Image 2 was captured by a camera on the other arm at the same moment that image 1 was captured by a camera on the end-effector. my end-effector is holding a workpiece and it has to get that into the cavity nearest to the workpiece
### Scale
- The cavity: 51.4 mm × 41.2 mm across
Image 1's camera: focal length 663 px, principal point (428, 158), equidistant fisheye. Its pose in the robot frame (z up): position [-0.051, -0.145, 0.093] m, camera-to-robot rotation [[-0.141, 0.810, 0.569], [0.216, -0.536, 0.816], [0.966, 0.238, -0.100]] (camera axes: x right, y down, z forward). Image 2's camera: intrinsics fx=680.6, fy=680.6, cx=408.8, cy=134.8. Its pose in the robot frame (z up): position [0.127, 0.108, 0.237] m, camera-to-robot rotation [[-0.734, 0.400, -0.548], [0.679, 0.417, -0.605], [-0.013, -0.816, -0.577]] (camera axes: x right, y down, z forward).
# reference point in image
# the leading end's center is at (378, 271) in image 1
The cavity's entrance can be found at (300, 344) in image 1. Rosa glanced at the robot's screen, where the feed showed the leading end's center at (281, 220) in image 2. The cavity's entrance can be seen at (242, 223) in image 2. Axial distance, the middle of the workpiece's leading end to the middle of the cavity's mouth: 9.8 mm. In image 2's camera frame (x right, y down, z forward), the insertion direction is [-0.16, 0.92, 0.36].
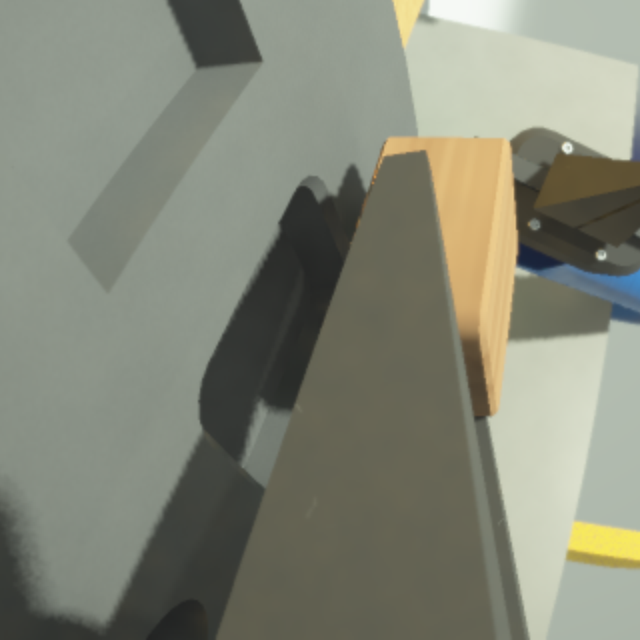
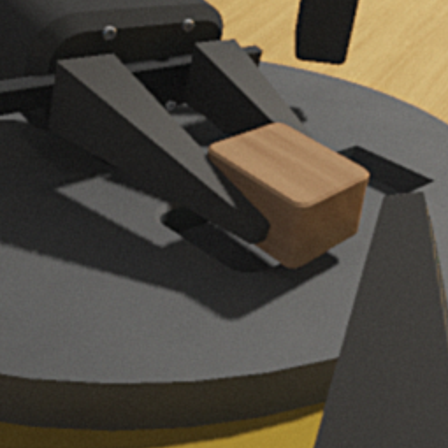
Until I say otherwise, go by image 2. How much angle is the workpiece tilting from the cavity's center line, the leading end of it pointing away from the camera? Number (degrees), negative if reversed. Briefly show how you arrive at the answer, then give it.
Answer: Leading end at (281, 220)
20 mm back along its center line: (288, 171)
If it were straight, that would be at (287, 169)
The difference has a component of 2.3 px towards the camera
At about 1.29 px/mm, that's 2.3 / 1.29 = 1.8 mm
Its tail end leans asin(1.8 / 20) = 5° that way, so its leading end points away from the camera
Answer: 5
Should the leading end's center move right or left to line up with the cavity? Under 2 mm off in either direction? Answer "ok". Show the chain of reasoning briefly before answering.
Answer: Leading end at (281, 220), cavity at (242, 223)
Gap along the axis ≈ 9.8 mm
Pushed straight in, it lands at (278, 245)
Its miss has a component of 38.1 px right
Scale that way ≈ 2.83 px/mm
Offset = 38.1 / 2.83 = 13.5 mm
Answer: Left
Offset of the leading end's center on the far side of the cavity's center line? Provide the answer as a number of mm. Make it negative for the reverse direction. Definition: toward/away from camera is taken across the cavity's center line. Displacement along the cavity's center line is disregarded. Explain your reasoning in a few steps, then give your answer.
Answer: Image 2: leading end at (281, 220), cavity at (242, 223)
Image 1: leading end at (378, 271), cavity at (300, 344)
Let g be the gap along the axis, d the offset away from image 2's camera, and s the offset to the right in image 2
s ≈ 13.5 mm
In image 2 it looks 1.5 mm out along the axis: 0.87 g + 0.5 d - 0.02 s = 1.5
In image 1 it looks 13.1 mm out along the axis: 0.89 g - 0.44 d - 0.12 s = 13.1
Solving: g = 9.8 mm, d = -13.6 mm
Answer: -13.6
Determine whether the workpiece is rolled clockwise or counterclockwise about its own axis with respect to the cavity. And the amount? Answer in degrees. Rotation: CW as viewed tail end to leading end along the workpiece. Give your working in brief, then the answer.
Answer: Across its leading end, its midline runs from (239, 193) to (327, 250)
Matched to the cavity, that would run from (239, 193) to (326, 250)
So it's rolled about 1° counterclockwise
Answer: 1° counterclockwise
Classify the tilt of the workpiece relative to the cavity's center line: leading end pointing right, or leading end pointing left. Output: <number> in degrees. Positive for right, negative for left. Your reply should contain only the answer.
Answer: -1
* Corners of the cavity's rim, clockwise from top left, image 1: (313, 169), (368, 300), (292, 507), (194, 411)
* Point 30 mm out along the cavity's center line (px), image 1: (456, 365)
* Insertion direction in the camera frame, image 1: [-0.95, -0.02, 0.30]
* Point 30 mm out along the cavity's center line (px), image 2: (249, 148)
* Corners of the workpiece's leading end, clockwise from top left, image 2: (202, 208), (272, 179), (358, 232), (291, 270)
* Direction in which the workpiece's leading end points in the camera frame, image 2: [-0.19, 0.88, 0.44]
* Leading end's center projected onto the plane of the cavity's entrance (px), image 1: (333, 267)
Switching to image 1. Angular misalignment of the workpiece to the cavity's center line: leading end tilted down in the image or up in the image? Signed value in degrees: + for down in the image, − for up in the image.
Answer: 2
